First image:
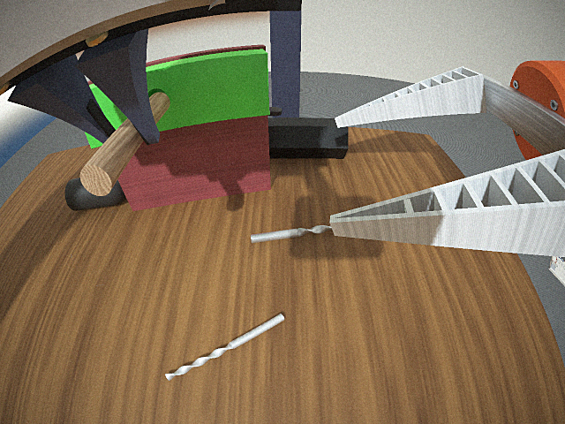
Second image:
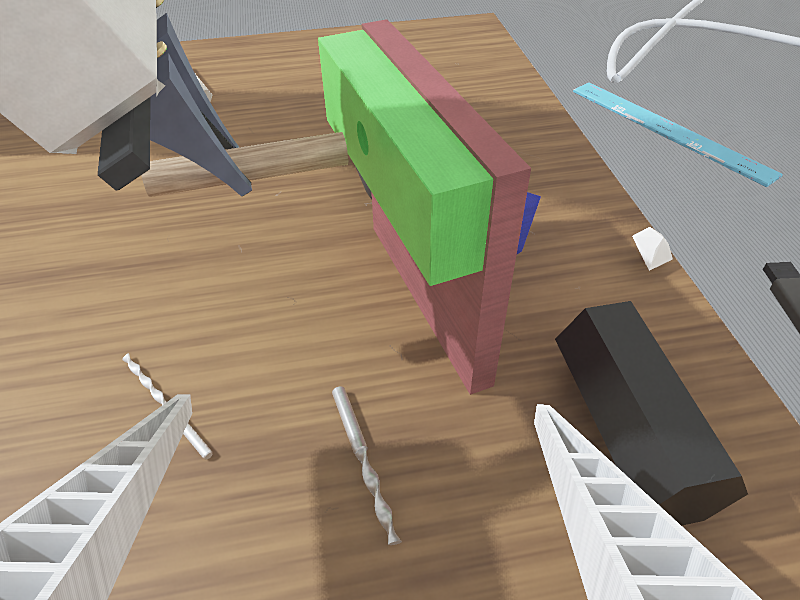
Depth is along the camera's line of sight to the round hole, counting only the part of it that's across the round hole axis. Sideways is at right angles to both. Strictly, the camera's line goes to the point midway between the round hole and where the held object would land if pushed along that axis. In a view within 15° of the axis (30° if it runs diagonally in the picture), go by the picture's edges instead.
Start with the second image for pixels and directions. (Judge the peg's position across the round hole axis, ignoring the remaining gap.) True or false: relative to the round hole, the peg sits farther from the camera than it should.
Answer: False
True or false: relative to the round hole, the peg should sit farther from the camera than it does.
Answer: True
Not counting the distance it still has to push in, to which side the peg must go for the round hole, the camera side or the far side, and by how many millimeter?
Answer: To the far side, 3 mm.
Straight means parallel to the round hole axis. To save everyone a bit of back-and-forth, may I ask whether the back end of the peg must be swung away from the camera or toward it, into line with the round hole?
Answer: Toward
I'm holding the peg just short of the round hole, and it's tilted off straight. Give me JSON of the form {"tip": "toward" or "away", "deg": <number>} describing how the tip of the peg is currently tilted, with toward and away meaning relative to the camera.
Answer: {"tip": "toward", "deg": 5}
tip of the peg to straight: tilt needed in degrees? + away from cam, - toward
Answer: +5°
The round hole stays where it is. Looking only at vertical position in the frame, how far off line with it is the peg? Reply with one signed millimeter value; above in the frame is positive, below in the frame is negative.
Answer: -2 mm
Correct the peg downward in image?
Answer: No
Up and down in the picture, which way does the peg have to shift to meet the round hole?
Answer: Up
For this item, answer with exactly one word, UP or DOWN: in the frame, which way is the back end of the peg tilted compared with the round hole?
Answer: UP
